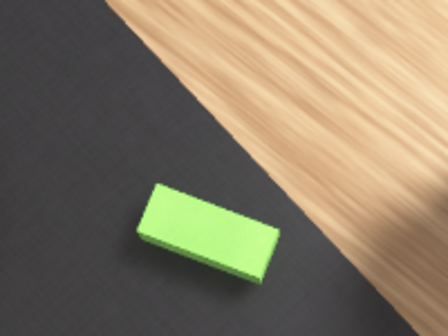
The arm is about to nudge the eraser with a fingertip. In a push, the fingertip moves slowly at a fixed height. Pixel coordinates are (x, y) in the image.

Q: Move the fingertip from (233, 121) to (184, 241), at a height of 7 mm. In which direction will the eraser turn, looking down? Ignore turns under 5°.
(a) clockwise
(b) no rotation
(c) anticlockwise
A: c
